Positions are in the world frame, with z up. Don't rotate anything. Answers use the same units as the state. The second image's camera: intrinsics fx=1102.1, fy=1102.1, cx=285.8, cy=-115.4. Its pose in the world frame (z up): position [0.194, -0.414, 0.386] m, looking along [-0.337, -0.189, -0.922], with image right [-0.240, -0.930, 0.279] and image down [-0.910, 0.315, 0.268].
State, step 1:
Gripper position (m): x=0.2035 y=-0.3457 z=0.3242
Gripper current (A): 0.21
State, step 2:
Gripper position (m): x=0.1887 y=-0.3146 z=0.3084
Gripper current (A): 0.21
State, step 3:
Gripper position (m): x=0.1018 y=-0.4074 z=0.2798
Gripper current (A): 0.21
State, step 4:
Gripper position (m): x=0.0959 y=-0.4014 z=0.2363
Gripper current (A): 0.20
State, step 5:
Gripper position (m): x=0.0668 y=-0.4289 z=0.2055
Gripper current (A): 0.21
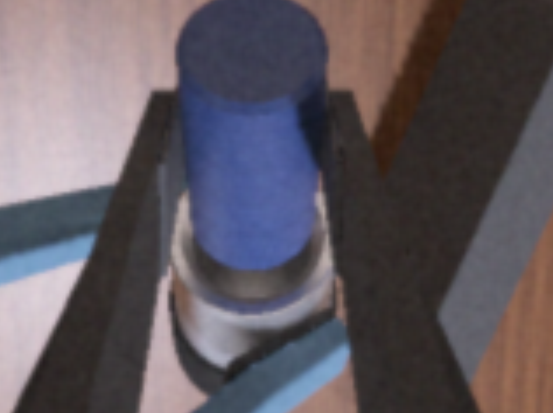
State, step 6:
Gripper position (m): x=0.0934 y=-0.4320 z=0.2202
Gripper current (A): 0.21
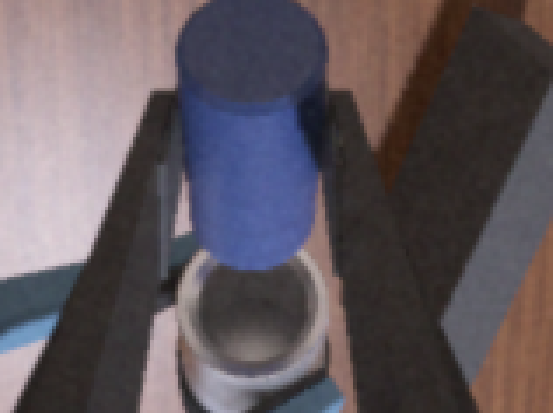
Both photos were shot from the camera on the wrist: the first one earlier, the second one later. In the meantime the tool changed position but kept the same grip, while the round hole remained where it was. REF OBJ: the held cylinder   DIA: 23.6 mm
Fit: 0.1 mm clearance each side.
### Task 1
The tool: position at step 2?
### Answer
x=0.1887 y=-0.3146 z=0.3084
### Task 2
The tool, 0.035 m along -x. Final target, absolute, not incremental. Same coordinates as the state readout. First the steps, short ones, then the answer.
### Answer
Now at x=0.0934 y=-0.4320 z=0.2202
Move by x=-0.0350 y=0.0000 z=0.0000
x: 0.0934 - 0.0350 = 0.0584
y: -0.4320 + 0.0000 = -0.4320
z: 0.2202 + 0.0000 = 0.2202
Final answer: x=0.0584 y=-0.4320 z=0.2202
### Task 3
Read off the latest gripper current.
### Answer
0.21 A
